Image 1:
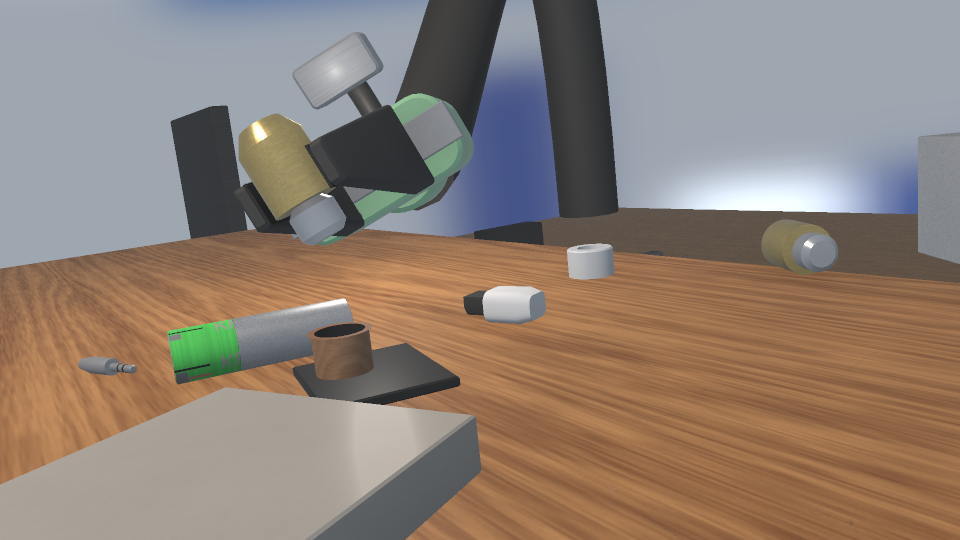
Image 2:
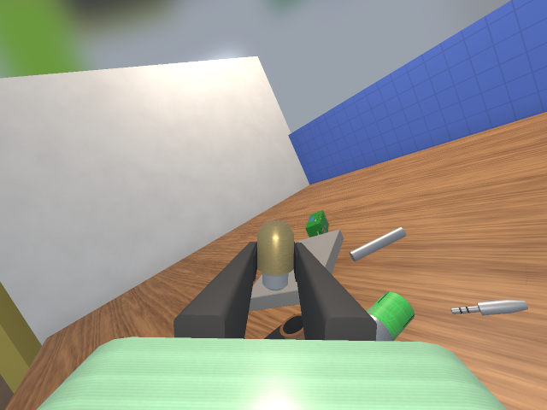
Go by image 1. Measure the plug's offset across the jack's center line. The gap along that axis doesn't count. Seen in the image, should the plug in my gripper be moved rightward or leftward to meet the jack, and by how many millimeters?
Leftward, 0.8 mm

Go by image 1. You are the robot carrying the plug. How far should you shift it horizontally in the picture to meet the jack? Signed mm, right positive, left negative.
-0.8 mm

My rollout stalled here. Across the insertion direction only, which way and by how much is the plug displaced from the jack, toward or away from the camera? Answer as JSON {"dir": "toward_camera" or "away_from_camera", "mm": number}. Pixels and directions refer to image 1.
{"dir": "away_from_camera", "mm": 2.7}

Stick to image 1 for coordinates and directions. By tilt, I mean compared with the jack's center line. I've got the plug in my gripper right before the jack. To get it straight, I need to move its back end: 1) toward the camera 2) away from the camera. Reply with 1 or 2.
1

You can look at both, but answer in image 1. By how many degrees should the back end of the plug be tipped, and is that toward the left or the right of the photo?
24°, toward the right.

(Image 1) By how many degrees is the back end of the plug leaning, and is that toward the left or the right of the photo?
24°, toward the left.

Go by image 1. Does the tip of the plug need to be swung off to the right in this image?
No.
